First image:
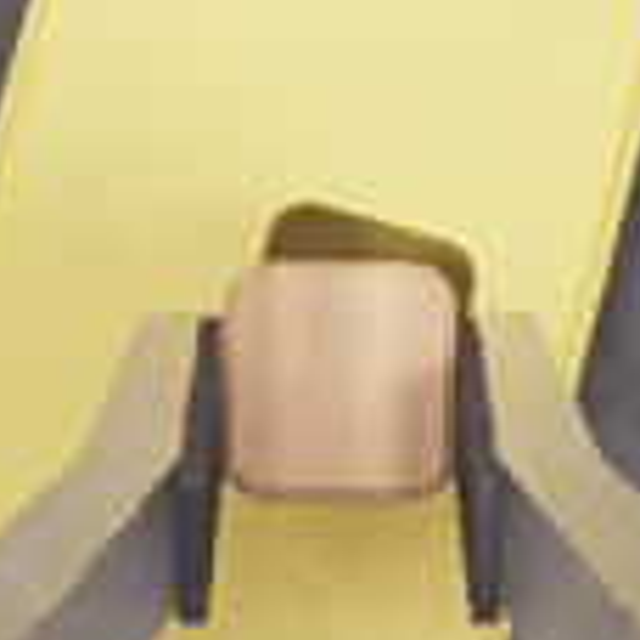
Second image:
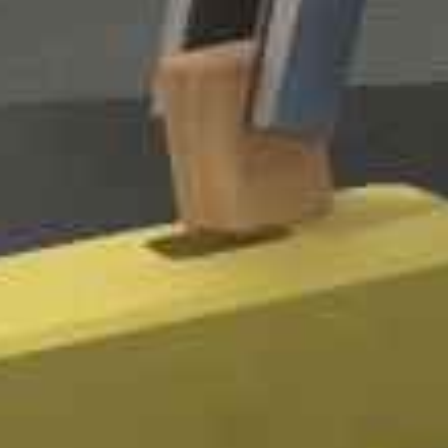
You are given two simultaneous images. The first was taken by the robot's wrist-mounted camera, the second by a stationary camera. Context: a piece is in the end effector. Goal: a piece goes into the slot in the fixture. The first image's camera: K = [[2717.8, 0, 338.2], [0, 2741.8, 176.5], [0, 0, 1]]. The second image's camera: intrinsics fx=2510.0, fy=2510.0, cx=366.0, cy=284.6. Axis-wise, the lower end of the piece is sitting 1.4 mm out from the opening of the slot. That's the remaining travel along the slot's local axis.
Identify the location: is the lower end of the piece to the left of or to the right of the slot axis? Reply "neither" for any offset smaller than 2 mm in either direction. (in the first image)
neither
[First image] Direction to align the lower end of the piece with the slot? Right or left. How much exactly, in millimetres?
Right, 1 mm
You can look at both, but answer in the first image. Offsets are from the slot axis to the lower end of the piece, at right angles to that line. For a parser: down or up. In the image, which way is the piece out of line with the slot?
down
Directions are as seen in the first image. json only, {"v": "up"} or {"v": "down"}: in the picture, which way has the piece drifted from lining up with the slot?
{"v": "down"}
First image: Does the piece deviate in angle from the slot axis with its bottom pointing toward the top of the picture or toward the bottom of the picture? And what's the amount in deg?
0°
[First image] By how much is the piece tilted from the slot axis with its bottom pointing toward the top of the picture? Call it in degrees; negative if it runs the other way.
0
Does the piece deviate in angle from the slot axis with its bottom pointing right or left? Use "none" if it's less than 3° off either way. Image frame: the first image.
none
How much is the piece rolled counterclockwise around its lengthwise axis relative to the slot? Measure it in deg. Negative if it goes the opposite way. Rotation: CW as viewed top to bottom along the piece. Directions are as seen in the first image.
16
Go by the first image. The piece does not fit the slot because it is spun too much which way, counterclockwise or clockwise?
counterclockwise
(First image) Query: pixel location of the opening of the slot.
(353, 325)
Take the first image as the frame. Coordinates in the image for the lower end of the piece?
(338, 398)
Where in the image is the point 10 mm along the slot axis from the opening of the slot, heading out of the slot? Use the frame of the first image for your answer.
(354, 313)
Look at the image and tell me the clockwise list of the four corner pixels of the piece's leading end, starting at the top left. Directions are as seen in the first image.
(245, 303), (432, 303), (433, 493), (244, 493)
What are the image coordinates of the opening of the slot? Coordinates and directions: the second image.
(217, 239)
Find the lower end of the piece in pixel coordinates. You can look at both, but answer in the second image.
(257, 219)
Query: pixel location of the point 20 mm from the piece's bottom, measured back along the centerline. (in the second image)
(234, 59)
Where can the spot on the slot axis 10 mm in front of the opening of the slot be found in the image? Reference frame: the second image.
(206, 159)
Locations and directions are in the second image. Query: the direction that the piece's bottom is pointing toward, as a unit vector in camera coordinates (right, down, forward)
[0.13, 0.97, 0.22]
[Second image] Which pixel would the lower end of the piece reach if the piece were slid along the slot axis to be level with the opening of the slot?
(259, 230)
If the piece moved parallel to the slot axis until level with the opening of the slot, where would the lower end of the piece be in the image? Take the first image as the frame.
(338, 399)
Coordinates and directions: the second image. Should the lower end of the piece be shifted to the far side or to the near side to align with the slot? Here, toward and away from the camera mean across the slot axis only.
Near side
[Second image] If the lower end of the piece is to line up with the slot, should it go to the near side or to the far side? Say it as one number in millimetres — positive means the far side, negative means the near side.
-2
